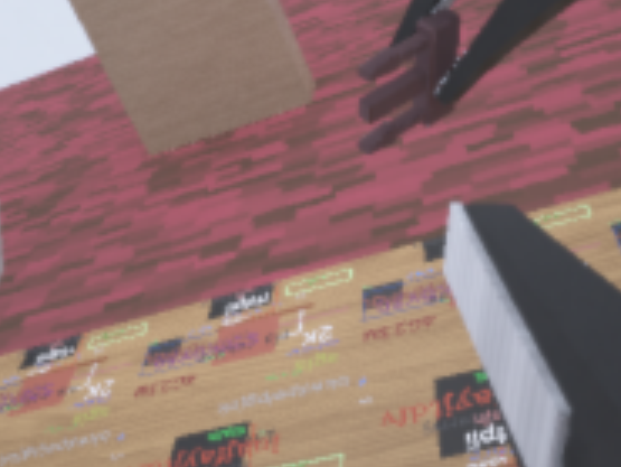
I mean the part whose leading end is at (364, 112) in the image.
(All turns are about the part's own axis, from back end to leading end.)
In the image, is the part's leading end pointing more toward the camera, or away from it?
toward
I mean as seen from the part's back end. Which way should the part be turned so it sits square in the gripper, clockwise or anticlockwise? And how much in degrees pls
21° anticlockwise
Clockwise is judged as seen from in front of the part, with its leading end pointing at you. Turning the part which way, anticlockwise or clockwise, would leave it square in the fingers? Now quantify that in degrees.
21° clockwise
